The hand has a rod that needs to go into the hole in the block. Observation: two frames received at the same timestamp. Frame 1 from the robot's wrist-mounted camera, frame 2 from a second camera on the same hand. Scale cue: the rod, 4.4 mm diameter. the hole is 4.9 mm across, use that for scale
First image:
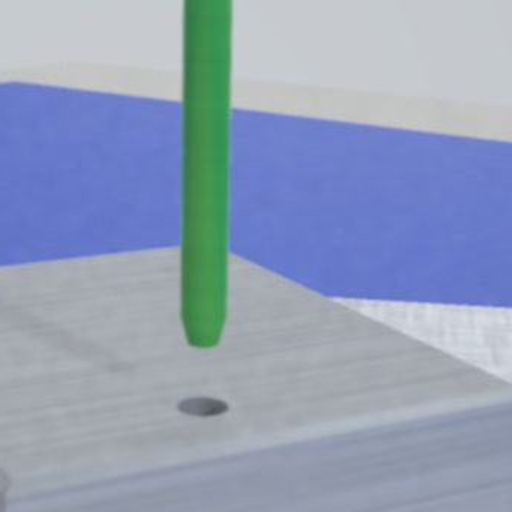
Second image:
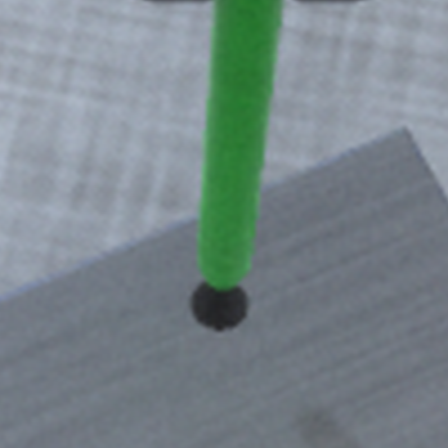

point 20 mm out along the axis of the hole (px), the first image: (204, 194)
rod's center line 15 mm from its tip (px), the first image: (205, 182)
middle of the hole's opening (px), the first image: (202, 406)
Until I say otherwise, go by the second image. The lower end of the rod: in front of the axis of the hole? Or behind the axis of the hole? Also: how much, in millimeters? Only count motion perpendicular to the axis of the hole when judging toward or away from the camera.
0.0 mm
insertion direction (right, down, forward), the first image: [0.00, 0.98, 0.18]
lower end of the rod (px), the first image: (203, 343)
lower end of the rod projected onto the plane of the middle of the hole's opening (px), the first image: (202, 406)
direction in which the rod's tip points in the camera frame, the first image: [0.00, 0.98, 0.19]
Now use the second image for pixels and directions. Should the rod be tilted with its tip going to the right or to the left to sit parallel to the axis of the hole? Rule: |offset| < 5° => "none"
none
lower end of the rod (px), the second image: (222, 273)
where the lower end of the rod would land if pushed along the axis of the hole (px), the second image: (219, 304)
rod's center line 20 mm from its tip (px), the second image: (234, 153)
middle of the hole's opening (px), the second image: (219, 303)
